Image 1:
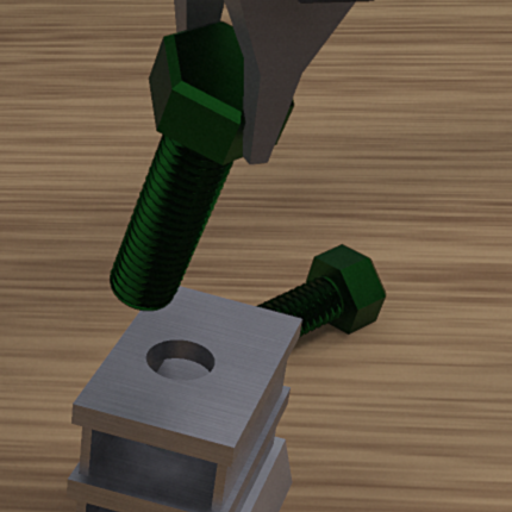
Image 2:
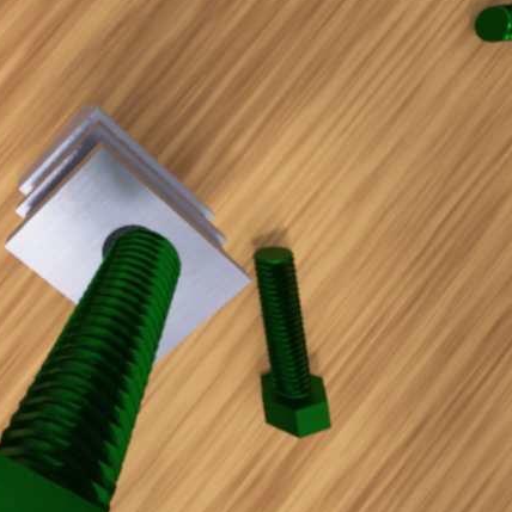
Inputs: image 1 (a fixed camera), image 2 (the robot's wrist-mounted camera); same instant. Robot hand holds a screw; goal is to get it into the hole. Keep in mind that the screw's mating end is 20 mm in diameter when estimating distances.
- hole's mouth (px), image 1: (180,359)
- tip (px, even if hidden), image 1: (142,285)
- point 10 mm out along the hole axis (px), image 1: (183,333)
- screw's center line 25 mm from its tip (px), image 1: (163,232)
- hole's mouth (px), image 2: (132,252)
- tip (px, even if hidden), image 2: (145,259)
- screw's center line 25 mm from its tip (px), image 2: (120,316)
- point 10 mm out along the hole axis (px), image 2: (135,267)
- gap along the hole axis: 30.0 mm
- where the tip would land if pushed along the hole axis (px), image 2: (133,212)
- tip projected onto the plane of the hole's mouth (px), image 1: (134,368)
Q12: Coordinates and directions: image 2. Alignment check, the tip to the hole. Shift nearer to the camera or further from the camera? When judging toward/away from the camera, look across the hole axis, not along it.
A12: further
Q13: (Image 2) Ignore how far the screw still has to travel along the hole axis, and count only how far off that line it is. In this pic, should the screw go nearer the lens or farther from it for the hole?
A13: Farther
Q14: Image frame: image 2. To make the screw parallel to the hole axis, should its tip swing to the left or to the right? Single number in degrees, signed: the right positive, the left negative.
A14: -20
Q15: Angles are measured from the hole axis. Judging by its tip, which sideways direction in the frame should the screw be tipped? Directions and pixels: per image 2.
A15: Left
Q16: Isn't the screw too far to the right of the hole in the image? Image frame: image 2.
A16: Yes
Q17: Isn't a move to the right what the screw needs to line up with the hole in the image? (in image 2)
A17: No
